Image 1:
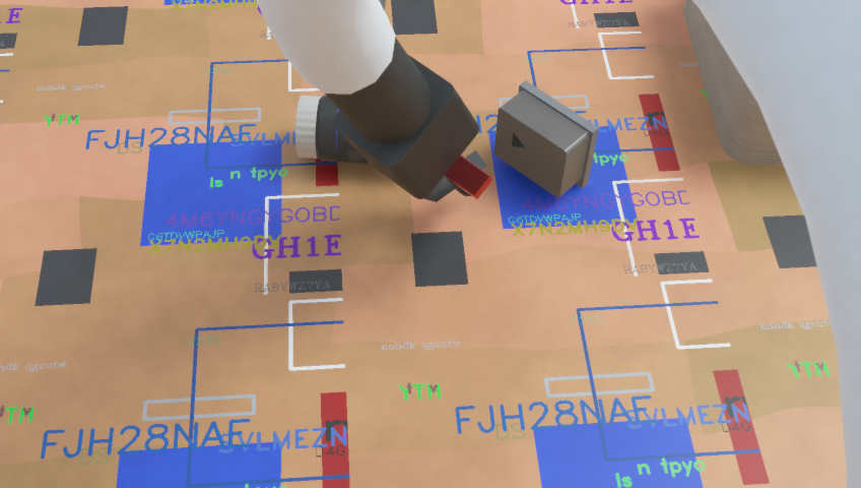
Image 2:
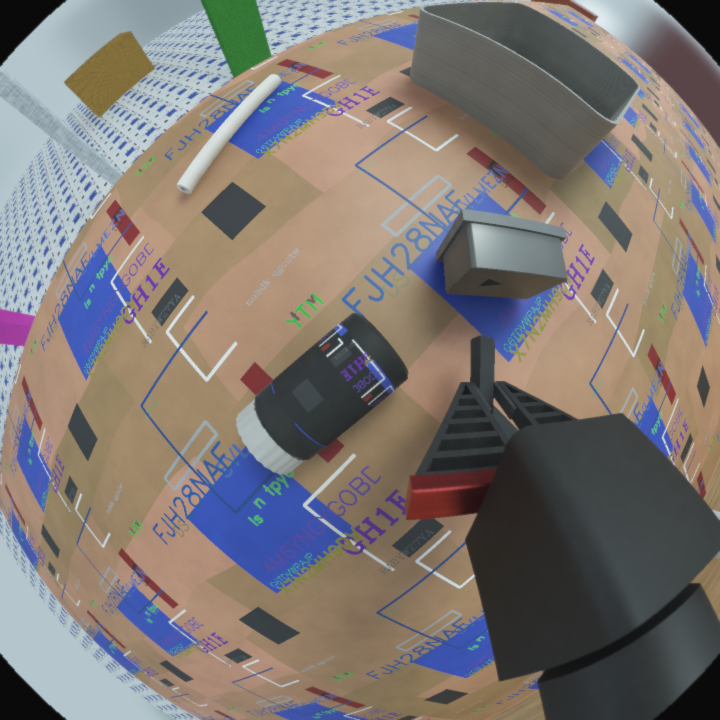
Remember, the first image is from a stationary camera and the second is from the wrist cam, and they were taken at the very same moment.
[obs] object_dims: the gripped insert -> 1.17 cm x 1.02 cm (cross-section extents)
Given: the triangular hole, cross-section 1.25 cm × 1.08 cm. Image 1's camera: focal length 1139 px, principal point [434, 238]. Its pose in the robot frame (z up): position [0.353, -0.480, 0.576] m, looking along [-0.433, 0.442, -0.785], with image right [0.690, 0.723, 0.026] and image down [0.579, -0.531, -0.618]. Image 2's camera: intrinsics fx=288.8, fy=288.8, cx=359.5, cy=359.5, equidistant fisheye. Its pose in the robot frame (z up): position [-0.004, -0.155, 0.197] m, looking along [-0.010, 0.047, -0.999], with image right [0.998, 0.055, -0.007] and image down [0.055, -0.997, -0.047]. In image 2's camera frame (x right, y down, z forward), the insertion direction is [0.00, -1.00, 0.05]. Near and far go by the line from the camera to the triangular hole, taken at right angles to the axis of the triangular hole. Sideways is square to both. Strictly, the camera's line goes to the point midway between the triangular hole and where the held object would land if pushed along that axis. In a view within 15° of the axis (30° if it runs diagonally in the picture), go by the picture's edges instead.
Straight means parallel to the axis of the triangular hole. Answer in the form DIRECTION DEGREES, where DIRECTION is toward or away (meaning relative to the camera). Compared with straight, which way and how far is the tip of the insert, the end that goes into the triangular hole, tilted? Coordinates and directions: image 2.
away 2
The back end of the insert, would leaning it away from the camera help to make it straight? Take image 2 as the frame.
Yes
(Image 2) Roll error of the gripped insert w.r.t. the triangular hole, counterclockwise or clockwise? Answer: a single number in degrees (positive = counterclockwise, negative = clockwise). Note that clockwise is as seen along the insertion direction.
0
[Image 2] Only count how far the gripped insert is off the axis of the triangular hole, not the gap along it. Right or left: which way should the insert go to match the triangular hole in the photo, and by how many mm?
Right, 5.8 mm
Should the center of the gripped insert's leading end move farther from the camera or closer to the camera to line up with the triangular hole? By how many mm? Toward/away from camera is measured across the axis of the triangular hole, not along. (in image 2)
2.9 mm farther
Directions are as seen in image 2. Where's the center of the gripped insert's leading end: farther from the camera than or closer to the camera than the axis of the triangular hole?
Closer
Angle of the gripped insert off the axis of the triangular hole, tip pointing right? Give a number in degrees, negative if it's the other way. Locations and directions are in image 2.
2
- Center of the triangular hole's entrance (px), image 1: [516, 142]
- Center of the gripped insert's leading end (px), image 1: [479, 159]
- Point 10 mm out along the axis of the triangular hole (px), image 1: [505, 150]
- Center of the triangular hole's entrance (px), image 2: [490, 283]
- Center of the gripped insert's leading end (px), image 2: [481, 336]
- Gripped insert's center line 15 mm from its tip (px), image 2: [481, 369]
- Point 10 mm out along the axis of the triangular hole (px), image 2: [491, 303]
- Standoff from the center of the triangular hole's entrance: 26.4 mm
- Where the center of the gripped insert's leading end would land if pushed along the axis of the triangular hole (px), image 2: [478, 282]
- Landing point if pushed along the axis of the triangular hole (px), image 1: [508, 136]
